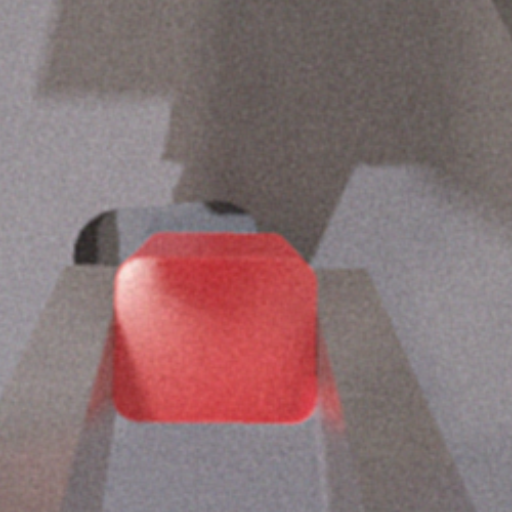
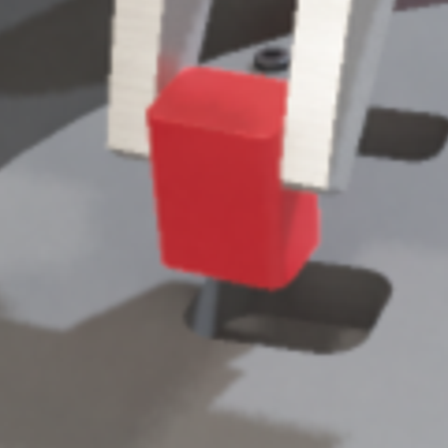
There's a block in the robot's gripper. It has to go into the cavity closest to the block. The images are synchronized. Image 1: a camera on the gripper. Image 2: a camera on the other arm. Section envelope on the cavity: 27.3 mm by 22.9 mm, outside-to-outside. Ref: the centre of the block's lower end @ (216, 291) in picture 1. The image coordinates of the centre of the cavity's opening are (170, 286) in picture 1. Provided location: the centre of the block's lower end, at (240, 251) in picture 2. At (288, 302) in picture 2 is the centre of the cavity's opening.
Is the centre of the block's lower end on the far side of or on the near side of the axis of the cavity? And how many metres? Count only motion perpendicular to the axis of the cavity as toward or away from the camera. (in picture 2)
0.0022 m to the far side
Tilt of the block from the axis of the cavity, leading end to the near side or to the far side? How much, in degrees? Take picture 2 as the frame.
1° to the far side
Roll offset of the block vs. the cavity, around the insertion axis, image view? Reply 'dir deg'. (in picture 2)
cw 6
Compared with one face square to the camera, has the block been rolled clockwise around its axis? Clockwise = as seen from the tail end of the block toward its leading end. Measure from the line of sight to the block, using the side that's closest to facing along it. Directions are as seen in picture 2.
yes
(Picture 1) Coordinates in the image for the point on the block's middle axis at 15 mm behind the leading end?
(215, 317)
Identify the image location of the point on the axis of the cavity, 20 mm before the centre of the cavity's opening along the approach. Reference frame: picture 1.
(157, 321)
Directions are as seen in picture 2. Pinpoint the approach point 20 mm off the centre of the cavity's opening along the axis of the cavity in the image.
(281, 179)
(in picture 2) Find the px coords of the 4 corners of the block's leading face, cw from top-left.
(201, 212), (325, 236), (282, 292), (154, 266)
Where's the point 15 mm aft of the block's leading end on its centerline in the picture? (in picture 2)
(233, 159)
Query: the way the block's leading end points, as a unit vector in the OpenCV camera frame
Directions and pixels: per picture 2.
[0.02, 0.79, 0.61]
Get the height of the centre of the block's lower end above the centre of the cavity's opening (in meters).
0.0076
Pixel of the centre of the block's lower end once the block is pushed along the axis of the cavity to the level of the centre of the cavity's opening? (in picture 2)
(244, 296)
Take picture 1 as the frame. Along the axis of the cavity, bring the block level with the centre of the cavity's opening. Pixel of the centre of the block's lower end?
(216, 280)
